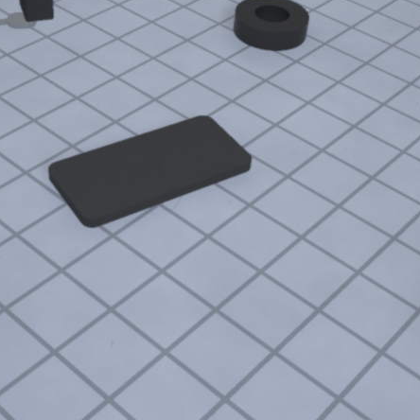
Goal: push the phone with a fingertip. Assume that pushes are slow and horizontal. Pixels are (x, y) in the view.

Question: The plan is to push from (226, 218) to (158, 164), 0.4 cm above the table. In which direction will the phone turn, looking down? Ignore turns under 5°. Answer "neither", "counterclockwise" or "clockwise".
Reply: counterclockwise
